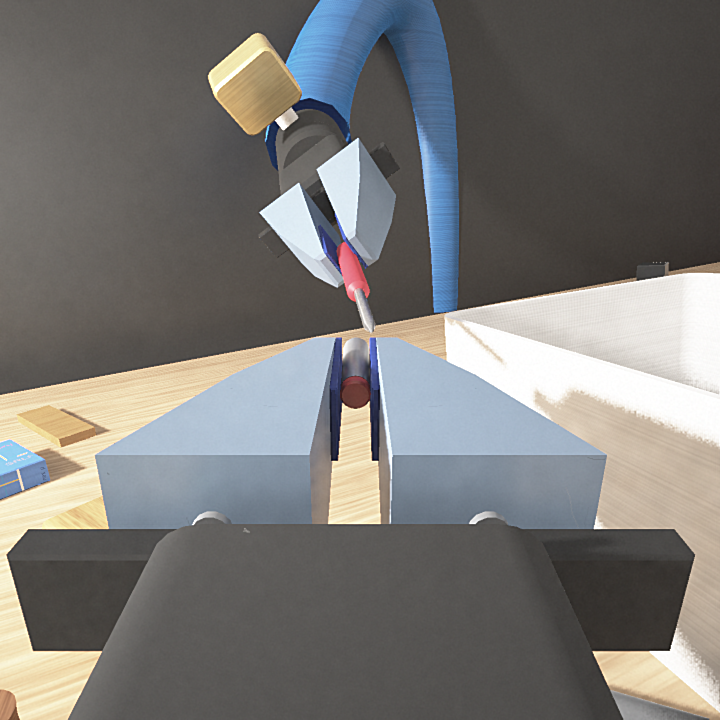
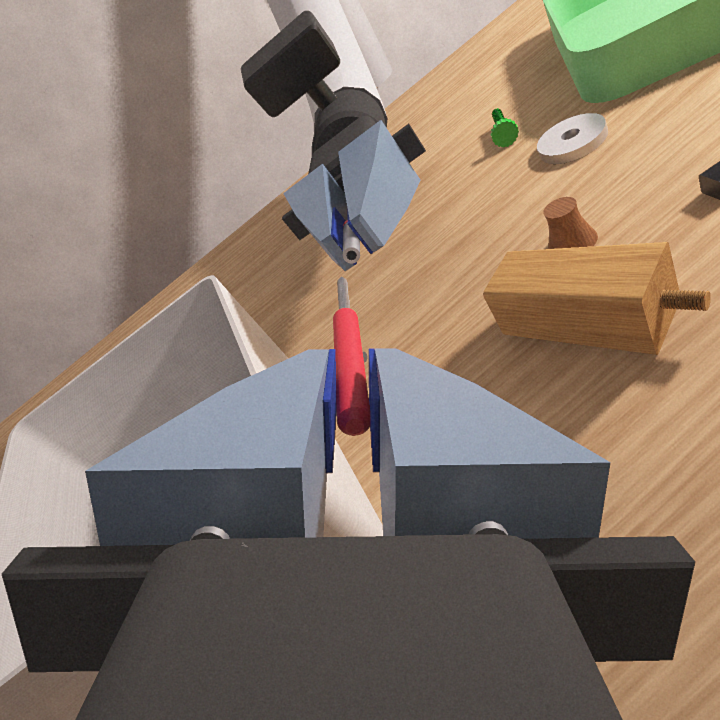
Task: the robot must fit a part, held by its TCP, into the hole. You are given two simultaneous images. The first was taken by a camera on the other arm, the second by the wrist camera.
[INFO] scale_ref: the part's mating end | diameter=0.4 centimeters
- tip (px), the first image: [371, 332]
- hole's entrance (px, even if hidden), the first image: [356, 349]
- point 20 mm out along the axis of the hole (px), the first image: [356, 328]
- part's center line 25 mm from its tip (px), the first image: [363, 305]
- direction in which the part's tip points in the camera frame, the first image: [0.11, 0.42, -0.90]
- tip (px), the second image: [341, 277]
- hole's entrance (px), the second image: [351, 255]
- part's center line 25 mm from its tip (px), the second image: [343, 301]
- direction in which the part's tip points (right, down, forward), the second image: [-0.06, -0.47, 0.88]
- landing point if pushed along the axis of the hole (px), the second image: [342, 261]
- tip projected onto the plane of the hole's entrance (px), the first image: [372, 348]
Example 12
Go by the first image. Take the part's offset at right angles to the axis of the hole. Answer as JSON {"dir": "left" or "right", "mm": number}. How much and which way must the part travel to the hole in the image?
{"dir": "left", "mm": 4.8}
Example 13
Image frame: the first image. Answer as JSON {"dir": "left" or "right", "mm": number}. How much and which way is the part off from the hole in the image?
{"dir": "right", "mm": 4.8}
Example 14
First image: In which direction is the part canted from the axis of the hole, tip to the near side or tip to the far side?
far side
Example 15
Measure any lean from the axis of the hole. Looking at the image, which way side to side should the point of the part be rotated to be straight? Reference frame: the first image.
Left
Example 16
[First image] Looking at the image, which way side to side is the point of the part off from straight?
Right
